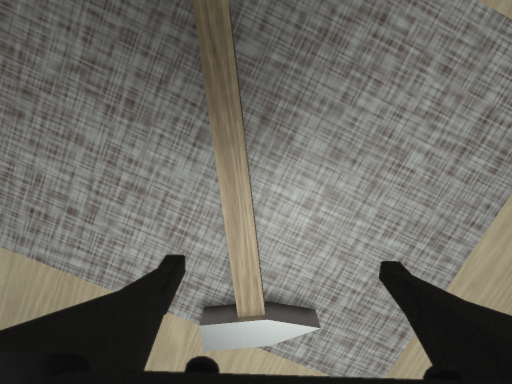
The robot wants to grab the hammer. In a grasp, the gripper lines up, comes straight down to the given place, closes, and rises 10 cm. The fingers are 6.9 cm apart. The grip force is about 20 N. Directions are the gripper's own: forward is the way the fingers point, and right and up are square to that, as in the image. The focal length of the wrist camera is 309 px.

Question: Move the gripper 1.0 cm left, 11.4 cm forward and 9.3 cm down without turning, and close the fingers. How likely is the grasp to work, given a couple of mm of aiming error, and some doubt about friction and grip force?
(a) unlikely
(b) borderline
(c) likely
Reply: b

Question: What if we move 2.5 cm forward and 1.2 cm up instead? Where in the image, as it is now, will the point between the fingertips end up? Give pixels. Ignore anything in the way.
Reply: (279, 211)
